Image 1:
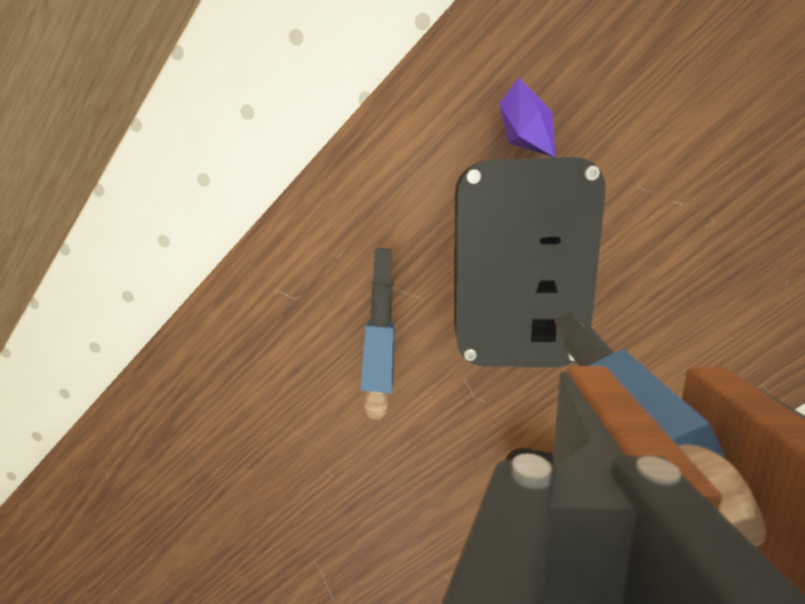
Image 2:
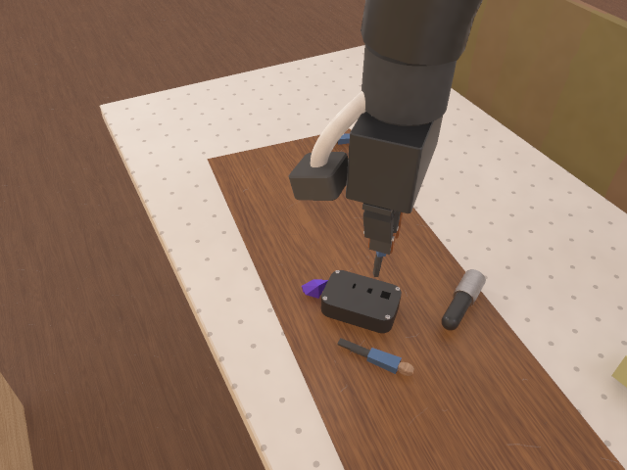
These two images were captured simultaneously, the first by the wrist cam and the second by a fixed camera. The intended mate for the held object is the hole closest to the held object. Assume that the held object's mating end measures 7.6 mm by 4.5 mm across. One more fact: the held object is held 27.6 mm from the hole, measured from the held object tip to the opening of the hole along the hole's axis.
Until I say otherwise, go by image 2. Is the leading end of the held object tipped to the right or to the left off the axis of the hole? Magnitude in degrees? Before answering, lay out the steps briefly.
Leading end at (375, 274)
30 mm back along its center line: (379, 254)
If it were straight, that would be at (378, 254)
The difference has a component of 1.6 px to the right
At about 1.02 px/mm, that's 1.6 / 1.02 = 1.6 mm
Its back end leans asin(1.6 / 30) = 3° that way, so its leading end points to the left
Answer: Left, 3°
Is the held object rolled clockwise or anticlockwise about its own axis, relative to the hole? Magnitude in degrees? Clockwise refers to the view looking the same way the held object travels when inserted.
Anticlockwise, 31°
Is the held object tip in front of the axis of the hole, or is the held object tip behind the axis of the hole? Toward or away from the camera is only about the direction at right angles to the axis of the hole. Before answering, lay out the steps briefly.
Image 2: leading end at (375, 274), hole at (369, 290)
Image 1: leading end at (565, 321), hole at (547, 287)
Let g be the gap along the axis, d the offset away from image 2's camera, and s the offset to the right in image 2
s ≈ 3.7 mm
In image 2 it looks 16.7 mm out along the axis: 0.66 g + 0.75 d = 16.7
In image 1 it looks 3.7 mm across the axis (down is positive): -0.81 d + 0.58 s = 3.7
Solving: g = 27.5 mm, d = -1.9 mm
Answer: In front
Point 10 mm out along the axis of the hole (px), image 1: (554, 294)
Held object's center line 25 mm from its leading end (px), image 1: (594, 357)
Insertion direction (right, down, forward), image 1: [0.07, -0.28, 0.96]
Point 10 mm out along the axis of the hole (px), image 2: (370, 284)
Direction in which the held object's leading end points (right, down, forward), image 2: [-0.06, 0.71, 0.70]
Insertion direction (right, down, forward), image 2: [-0.01, 0.72, 0.69]
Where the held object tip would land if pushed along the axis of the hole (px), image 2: (373, 292)
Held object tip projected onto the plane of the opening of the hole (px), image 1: (543, 297)
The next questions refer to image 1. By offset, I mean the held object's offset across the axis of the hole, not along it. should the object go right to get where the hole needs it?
yes
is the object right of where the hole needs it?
no
